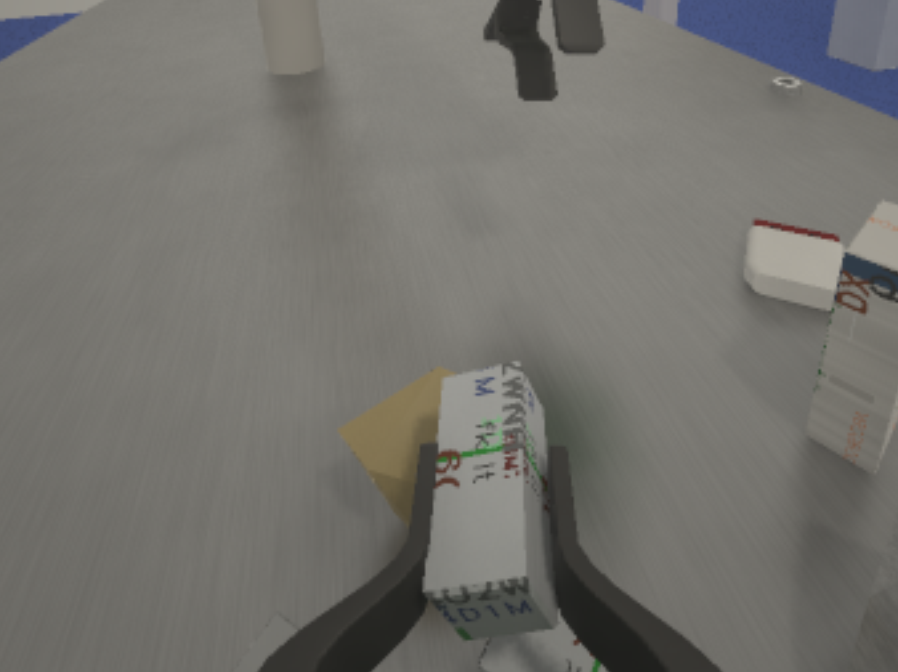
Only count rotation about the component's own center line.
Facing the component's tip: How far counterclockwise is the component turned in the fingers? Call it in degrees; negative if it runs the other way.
-20
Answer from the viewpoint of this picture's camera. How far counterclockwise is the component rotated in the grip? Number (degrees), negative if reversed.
20
